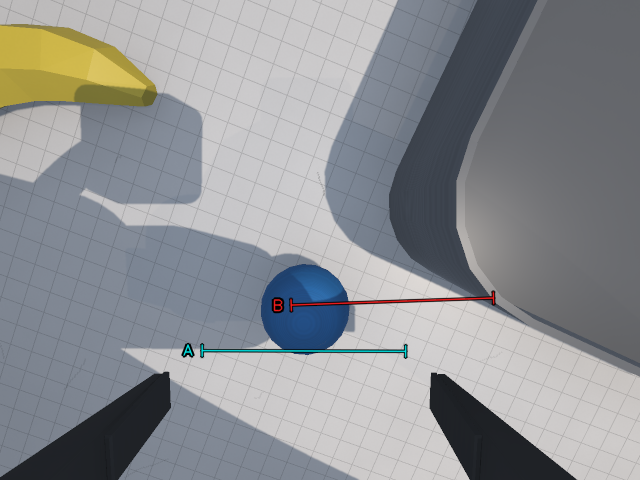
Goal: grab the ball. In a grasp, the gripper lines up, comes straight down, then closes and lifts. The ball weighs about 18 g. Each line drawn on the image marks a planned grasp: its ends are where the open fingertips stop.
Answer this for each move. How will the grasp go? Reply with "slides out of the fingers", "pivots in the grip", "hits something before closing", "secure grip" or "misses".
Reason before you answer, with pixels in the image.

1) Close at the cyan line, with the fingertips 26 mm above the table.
Open fingertips: [202, 350] and [405, 351]
Way in: clear.
The fingers overlap it by 10 mm from their tips.
They meet a corner or a slope.
That's too steep for friction to hold.
Answer: slides out of the fingers
